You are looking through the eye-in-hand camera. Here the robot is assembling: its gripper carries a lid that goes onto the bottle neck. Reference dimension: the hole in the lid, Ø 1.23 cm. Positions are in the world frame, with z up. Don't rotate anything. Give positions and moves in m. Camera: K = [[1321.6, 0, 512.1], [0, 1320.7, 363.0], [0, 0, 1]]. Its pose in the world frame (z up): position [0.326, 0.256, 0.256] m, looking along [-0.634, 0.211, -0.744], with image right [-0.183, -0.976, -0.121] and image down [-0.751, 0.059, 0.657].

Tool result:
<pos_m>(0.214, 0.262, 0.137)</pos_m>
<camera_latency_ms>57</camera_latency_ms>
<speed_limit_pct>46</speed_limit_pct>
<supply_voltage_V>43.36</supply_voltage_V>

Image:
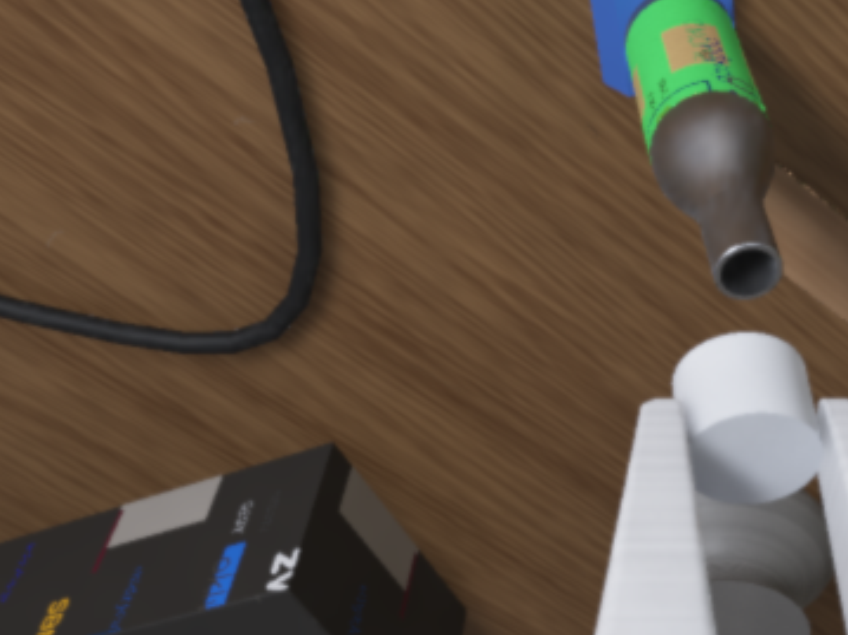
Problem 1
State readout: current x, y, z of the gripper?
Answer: (0.214, 0.262, 0.137)
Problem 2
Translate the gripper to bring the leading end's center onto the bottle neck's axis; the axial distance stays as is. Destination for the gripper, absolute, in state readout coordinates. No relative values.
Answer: (0.198, 0.254, 0.136)
